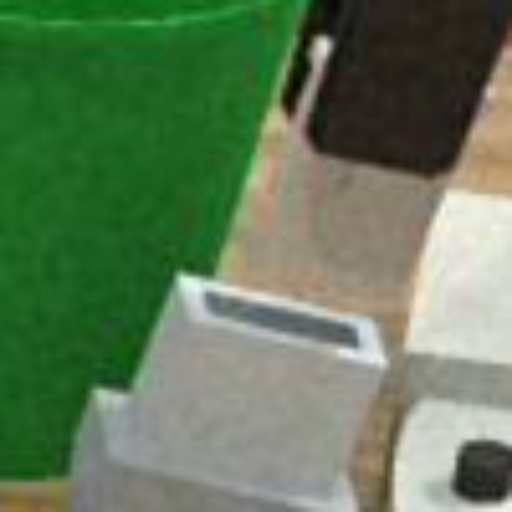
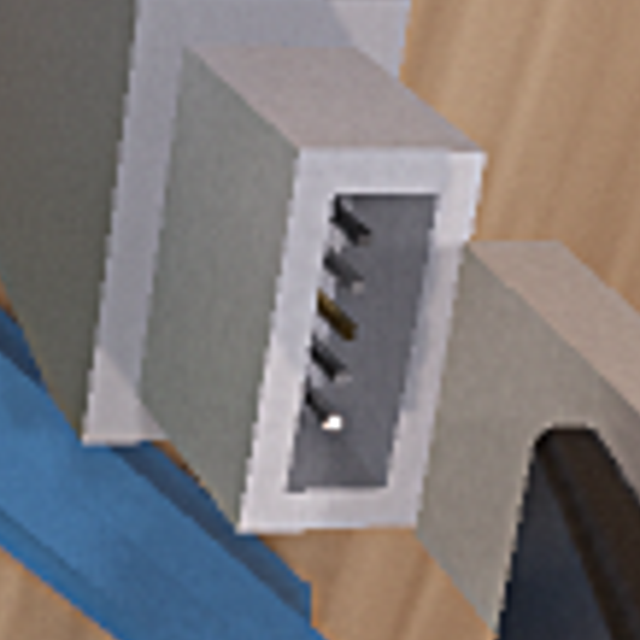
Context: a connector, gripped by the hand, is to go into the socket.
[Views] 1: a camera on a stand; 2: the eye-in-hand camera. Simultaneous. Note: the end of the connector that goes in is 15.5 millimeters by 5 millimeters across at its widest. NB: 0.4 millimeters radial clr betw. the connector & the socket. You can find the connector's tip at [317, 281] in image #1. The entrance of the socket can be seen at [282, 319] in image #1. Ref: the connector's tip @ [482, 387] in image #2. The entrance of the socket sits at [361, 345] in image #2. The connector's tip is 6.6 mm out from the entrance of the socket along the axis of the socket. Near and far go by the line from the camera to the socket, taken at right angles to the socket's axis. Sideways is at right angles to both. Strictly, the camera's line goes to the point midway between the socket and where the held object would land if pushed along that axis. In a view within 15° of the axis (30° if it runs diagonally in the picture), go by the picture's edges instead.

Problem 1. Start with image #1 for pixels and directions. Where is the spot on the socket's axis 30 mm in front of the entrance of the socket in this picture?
[392, 58]
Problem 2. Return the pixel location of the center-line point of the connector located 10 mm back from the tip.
[353, 194]
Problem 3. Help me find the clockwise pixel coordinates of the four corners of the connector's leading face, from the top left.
[238, 253], [387, 286], [396, 309], [246, 276]
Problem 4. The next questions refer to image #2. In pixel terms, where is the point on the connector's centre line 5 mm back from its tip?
[526, 434]
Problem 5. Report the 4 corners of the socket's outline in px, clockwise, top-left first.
[334, 193], [439, 193], [385, 488], [284, 492]
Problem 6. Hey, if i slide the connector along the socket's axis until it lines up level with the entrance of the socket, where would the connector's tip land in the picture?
[426, 330]
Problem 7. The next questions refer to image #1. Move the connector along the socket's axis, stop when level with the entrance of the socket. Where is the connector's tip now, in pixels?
[293, 337]
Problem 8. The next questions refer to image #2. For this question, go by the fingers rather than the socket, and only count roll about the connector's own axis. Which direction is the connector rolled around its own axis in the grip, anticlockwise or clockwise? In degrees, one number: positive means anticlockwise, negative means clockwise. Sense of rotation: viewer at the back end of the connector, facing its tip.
0
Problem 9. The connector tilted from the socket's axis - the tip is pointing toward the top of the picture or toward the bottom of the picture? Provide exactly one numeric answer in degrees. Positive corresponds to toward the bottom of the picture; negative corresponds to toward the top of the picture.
-1
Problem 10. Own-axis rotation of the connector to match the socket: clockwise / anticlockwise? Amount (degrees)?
2° clockwise
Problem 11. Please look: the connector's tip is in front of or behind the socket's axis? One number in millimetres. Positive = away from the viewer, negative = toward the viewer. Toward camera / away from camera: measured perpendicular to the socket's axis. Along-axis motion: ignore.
+2
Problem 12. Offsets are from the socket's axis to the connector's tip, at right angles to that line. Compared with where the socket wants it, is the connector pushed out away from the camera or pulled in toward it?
Pushed out
